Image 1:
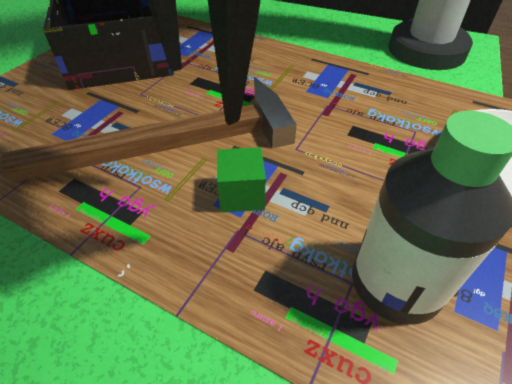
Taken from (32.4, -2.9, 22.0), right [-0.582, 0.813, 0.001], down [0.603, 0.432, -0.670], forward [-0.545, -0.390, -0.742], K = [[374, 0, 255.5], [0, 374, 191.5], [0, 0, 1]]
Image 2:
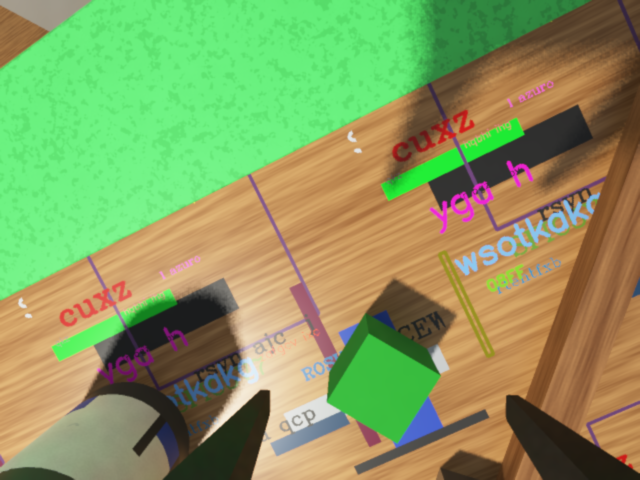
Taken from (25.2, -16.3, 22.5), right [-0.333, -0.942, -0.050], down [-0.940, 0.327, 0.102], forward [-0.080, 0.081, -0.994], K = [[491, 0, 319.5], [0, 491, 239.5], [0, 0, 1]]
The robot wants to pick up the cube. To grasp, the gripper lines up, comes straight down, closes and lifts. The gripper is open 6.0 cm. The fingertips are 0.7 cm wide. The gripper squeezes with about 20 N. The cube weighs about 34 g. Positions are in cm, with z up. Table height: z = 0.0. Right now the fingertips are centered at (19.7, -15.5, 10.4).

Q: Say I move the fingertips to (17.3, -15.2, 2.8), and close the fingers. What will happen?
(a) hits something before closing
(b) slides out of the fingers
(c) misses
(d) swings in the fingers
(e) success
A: e

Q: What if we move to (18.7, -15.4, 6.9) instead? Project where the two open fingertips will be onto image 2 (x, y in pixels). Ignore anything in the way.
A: (292, 385) and (476, 389)

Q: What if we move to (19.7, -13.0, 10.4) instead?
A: (181, 428) and (410, 434)

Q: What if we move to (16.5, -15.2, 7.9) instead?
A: (306, 463) and (500, 468)

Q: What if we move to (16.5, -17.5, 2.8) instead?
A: (367, 378) and (514, 381)

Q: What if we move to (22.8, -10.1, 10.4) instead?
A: (39, 356) and (265, 360)

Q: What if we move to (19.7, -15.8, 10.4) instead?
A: (279, 397) and (515, 402)
